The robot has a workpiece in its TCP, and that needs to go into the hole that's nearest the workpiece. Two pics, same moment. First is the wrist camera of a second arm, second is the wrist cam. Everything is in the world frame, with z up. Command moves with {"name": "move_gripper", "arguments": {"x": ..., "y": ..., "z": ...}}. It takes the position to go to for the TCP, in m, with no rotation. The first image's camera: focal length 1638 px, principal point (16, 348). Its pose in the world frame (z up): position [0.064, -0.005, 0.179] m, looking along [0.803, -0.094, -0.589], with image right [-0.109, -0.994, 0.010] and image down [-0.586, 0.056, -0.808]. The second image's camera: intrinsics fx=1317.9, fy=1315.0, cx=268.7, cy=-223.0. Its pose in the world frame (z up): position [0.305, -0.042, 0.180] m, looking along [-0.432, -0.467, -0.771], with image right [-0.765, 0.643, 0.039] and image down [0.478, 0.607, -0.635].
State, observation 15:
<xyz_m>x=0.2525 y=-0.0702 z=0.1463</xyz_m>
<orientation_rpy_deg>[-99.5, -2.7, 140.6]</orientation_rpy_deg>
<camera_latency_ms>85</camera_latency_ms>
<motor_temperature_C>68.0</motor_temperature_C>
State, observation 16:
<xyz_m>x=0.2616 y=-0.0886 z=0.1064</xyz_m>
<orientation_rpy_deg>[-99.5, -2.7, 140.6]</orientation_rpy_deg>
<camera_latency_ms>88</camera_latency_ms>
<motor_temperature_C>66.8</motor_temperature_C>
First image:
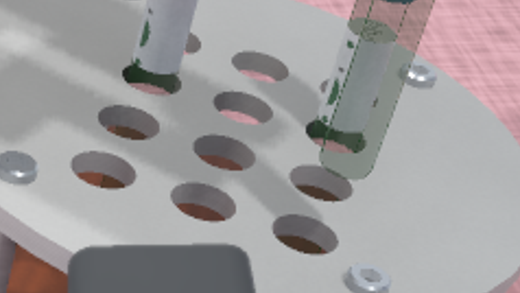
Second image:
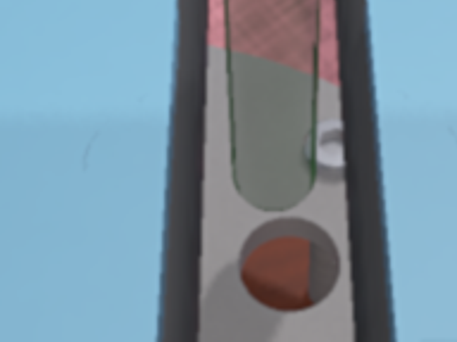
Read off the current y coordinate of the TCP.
-0.0886 m
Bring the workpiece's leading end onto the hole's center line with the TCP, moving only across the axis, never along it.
{"name": "move_gripper", "arguments": {"x": 0.2616, "y": -0.0863, "z": 0.1068}}
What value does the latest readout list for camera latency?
88 ms
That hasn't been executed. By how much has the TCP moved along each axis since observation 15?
x=0.0091 y=-0.0184 z=-0.0399
